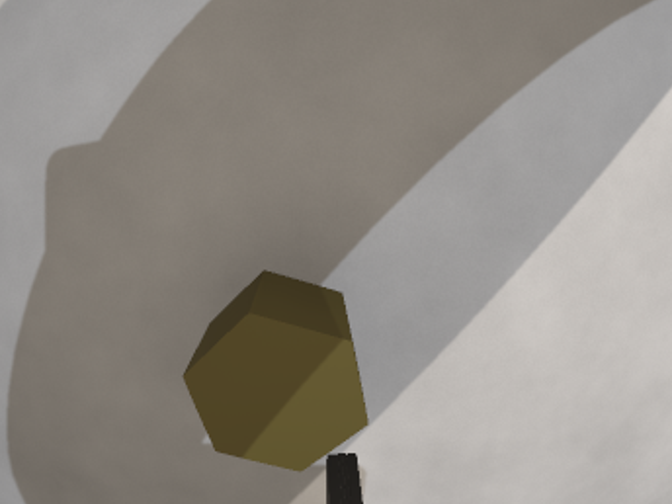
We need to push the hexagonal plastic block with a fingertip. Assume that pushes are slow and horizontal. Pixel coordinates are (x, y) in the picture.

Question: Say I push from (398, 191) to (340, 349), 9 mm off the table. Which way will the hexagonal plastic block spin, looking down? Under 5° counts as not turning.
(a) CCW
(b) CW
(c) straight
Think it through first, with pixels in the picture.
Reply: In the picture, it goes mostly down.
The center of mass is at (281, 368). Projected to the push's height, it's at (283, 354).
The push's line passes right of the center of mass.
Pushing down, right of the center of mass, turns it clockwise.
Answer: b
